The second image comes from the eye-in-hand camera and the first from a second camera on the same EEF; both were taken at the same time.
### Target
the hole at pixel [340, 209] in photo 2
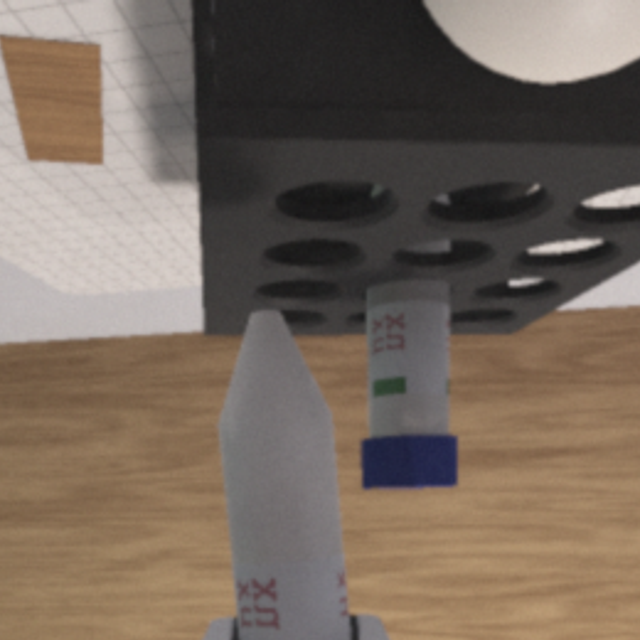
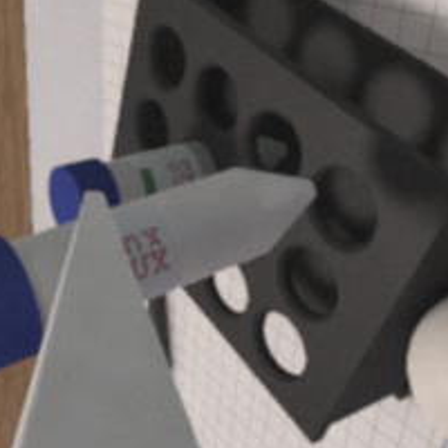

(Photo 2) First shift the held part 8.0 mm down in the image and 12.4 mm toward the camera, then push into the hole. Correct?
Not yet. That move goes the wrong way. Swing the held part's tail end 3 degrees up in the image and 3 degrees toward the camera, pivoting on its tip. Shift the held part 8.0 mm down in the image and 12.4 mm away from the camera. Then push it straight in.
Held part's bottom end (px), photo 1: [265, 313]
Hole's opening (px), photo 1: [333, 208]
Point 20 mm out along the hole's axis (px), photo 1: [335, 309]
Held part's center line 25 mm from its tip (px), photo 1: [276, 438]
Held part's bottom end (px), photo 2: [307, 189]
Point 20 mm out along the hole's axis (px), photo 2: [289, 225]
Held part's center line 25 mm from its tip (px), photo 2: [233, 216]
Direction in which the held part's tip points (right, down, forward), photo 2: [0.88, -0.29, 0.37]
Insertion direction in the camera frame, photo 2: [0.88, -0.24, 0.42]
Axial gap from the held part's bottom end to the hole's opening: 21.2 mm
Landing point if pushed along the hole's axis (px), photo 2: [363, 173]
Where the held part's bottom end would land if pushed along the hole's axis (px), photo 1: [262, 204]
